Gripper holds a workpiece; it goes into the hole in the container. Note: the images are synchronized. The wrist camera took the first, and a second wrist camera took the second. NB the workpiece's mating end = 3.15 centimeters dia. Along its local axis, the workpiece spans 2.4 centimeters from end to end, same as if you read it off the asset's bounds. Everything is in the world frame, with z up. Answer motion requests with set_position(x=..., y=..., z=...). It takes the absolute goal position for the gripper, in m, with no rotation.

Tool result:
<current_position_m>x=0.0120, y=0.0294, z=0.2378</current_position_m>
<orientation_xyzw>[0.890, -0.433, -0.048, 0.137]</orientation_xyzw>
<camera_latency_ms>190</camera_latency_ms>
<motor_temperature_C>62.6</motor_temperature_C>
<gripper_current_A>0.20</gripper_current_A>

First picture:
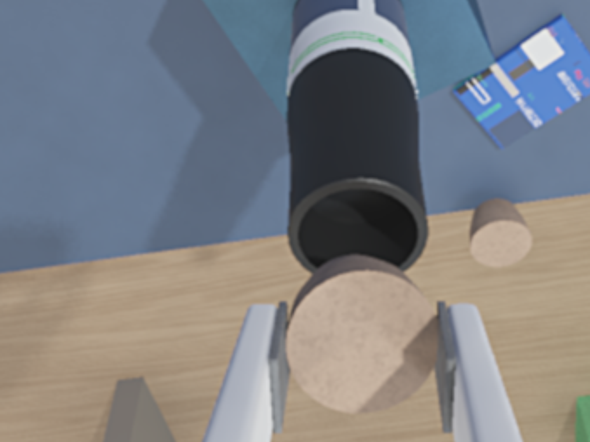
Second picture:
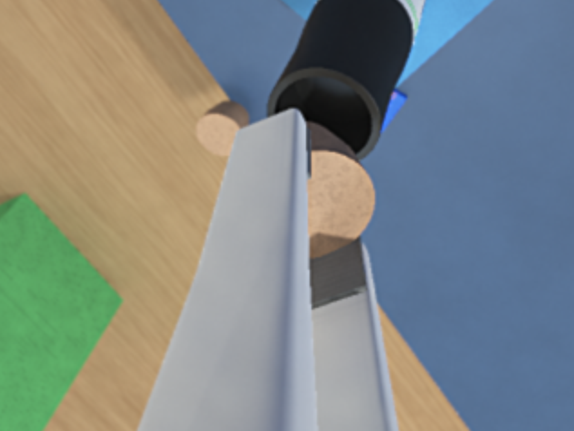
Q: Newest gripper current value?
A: 0.20 A
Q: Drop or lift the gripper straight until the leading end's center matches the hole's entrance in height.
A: set_position(x=0.0120, y=0.0294, z=0.2142)
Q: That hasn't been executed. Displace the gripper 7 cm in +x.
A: set_position(x=0.0820, y=0.0294, z=0.2378)
